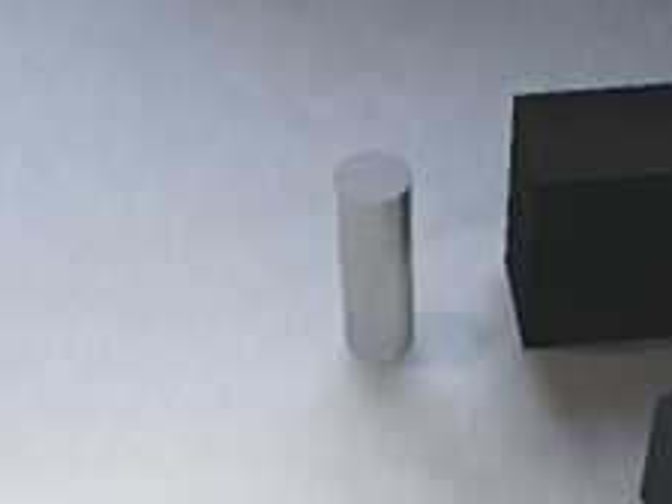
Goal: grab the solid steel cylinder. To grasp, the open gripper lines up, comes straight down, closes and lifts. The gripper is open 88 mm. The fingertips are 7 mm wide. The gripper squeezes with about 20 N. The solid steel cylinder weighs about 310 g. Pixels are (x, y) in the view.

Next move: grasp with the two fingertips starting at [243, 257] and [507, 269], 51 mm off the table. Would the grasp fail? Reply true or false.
true
